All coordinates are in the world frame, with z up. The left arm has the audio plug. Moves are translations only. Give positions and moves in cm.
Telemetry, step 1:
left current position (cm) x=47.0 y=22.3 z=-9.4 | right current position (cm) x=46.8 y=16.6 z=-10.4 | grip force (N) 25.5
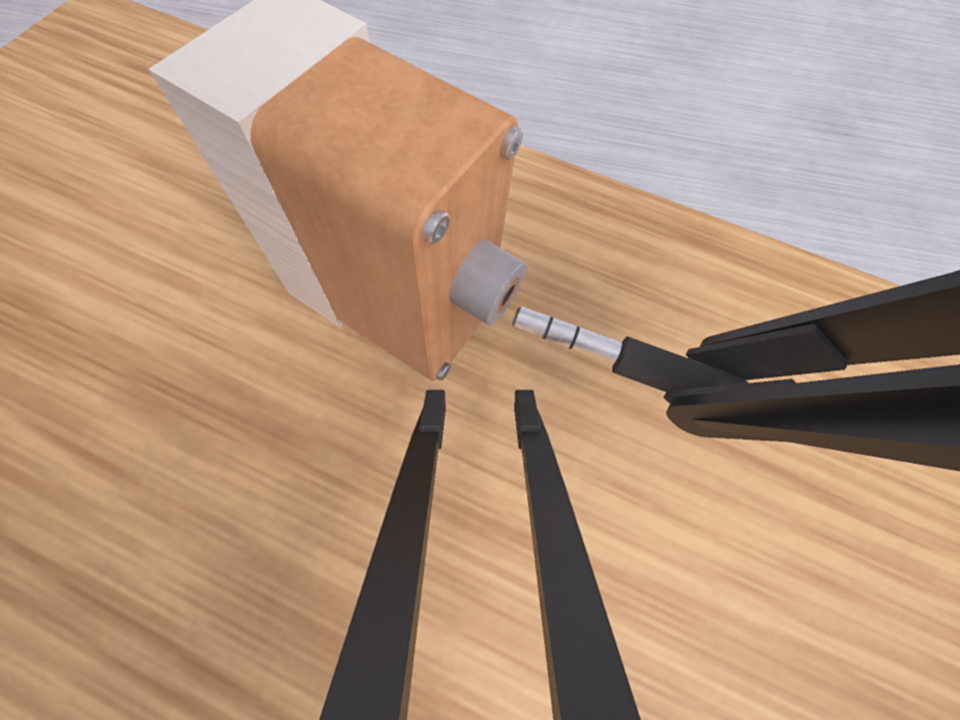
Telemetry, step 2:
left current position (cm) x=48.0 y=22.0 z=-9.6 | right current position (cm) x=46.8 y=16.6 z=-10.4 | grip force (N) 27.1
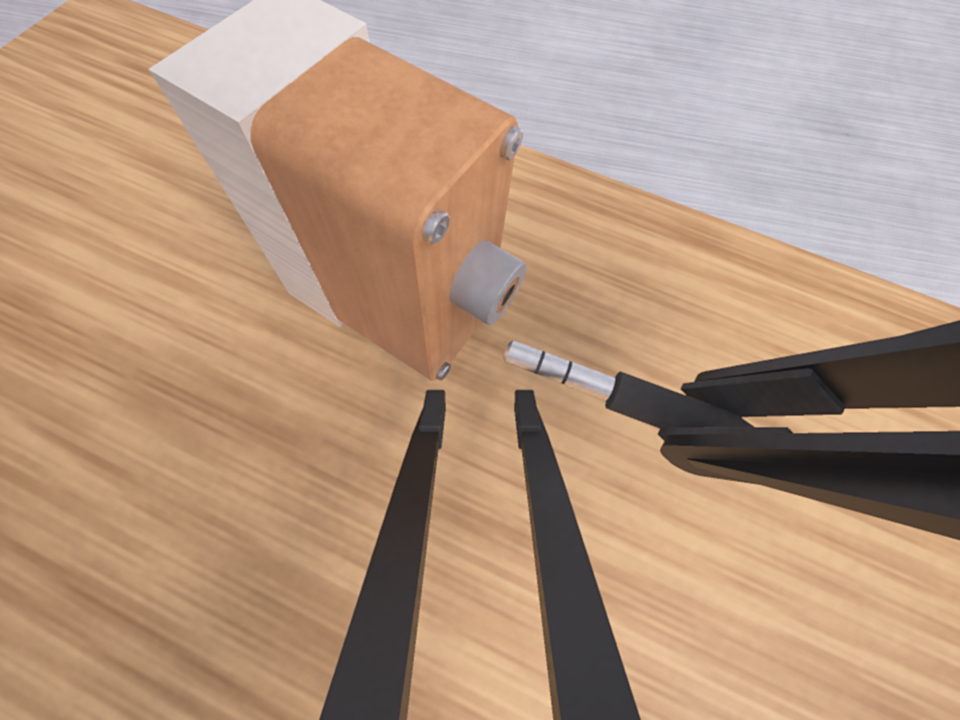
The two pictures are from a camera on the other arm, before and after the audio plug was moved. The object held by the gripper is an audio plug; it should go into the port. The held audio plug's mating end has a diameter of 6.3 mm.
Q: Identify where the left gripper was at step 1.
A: x=47.0 y=22.3 z=-9.4

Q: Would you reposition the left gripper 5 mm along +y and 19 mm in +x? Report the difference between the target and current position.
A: x=1.9 y=0.5 z=0.0

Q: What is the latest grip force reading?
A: 27.1 N
